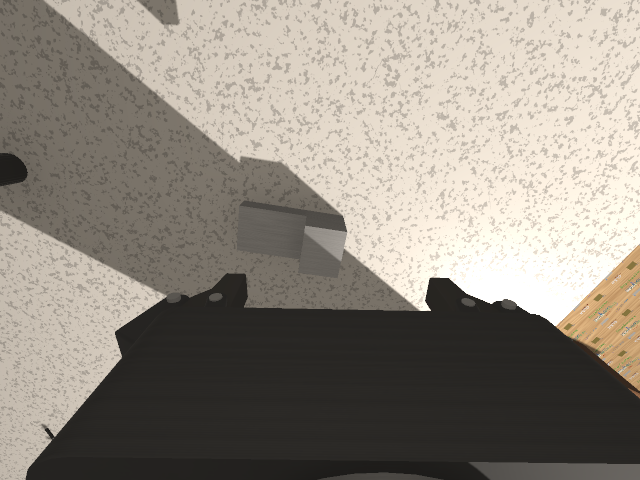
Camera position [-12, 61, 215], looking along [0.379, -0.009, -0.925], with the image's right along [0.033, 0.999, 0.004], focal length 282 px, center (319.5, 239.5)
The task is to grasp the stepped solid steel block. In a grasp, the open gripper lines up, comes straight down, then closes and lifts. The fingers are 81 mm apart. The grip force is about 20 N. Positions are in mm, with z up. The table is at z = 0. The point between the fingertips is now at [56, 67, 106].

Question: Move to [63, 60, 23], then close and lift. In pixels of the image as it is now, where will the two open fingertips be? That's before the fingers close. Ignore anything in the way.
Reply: [266, 233] and [377, 236]

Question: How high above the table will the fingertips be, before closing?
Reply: 23 mm

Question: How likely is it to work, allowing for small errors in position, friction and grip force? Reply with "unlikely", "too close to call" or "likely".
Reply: likely
